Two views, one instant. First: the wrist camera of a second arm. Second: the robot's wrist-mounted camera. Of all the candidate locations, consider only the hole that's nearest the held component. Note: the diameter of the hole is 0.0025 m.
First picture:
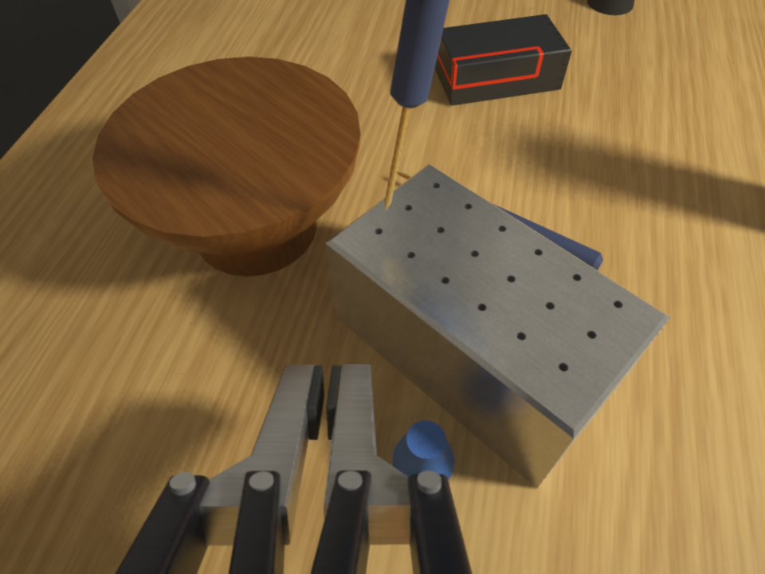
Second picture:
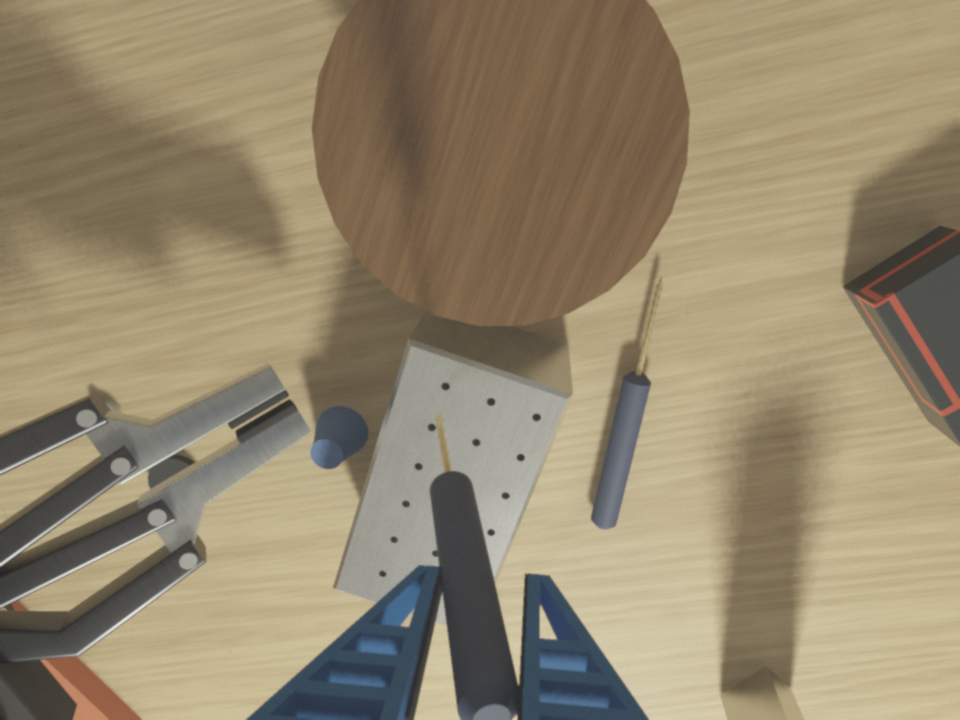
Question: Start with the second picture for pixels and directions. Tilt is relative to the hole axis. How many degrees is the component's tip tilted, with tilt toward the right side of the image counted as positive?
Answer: -14°
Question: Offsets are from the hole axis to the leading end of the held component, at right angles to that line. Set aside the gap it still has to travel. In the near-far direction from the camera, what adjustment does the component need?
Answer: Move it nearer the camera.
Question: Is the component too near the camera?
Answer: No
